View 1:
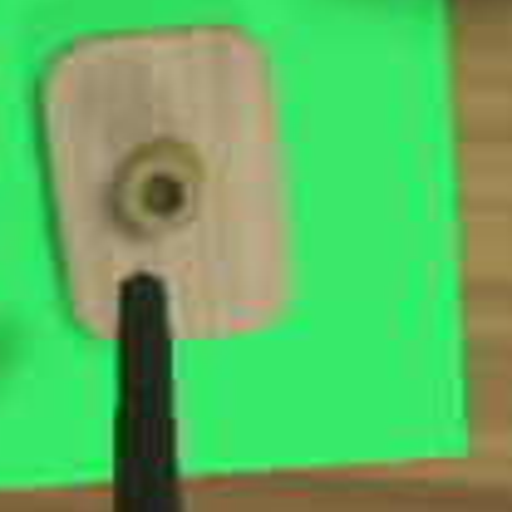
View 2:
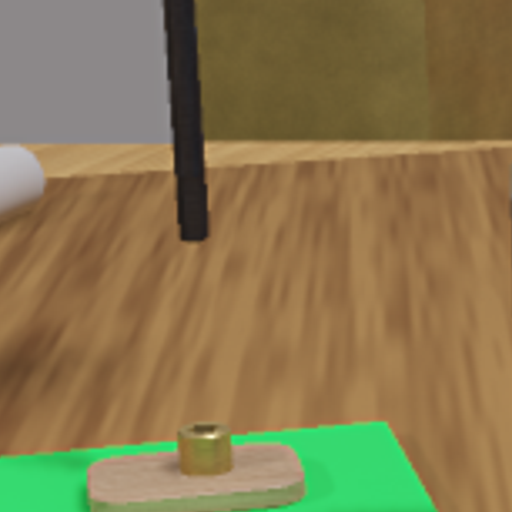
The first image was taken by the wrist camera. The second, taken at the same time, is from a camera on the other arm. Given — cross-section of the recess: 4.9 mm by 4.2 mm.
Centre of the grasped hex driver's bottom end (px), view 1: (142, 293)
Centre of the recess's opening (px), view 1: (161, 195)
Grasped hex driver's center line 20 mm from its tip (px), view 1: (144, 382)
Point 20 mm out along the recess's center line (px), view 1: (149, 265)
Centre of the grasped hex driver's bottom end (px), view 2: (194, 239)
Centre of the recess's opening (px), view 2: (203, 428)
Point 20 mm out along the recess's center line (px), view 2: (193, 301)
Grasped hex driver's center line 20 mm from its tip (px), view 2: (185, 106)
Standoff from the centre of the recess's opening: 29.5 mm
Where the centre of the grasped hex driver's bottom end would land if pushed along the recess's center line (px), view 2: (209, 428)
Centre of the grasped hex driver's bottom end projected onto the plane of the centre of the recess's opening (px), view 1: (160, 186)
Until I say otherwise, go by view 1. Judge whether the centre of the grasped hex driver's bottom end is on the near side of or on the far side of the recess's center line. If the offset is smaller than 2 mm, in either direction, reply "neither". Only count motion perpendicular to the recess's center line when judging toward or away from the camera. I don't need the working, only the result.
neither
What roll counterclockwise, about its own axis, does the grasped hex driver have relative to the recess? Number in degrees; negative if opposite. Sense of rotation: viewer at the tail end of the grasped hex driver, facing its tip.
-7
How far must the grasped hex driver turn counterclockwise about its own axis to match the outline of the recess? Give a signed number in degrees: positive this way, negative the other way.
7
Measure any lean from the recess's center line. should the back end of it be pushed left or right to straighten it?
left
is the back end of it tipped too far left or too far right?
right
